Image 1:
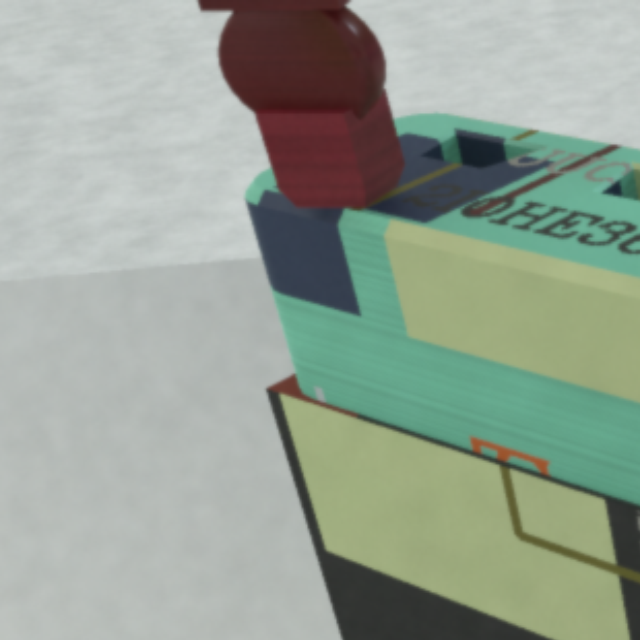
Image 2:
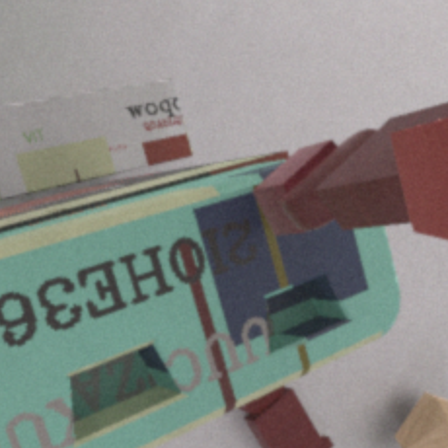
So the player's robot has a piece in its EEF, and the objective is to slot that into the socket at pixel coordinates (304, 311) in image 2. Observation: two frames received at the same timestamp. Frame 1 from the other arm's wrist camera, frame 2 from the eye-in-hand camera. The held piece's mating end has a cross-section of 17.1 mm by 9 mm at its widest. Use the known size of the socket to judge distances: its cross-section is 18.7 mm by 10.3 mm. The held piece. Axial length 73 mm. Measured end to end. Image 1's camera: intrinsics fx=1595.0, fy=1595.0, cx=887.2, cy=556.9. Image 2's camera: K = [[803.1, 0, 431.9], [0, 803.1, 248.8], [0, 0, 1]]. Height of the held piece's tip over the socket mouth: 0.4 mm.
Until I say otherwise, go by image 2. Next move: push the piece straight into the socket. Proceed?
No. Tilt the piece's tail end 3 degrees down in the image, pivoting on its tip. Turn it 23 degrees clockwise, as seen from its tail end. Shift the piece 23.3 mm down in the image and 5.4 mm farther from the camera. Then push it straight in.
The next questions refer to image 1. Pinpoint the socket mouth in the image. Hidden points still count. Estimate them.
[473, 148]
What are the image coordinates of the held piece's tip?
[341, 196]
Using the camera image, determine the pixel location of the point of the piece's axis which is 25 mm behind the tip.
[290, 20]
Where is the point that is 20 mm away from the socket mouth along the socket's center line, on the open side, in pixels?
[446, 14]
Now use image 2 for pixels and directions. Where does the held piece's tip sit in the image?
[282, 189]
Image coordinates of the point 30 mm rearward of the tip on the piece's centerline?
[375, 171]
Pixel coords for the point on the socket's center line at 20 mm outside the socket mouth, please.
[366, 318]
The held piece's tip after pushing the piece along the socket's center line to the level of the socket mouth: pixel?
[281, 189]
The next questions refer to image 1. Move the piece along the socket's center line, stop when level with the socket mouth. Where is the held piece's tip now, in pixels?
[342, 199]
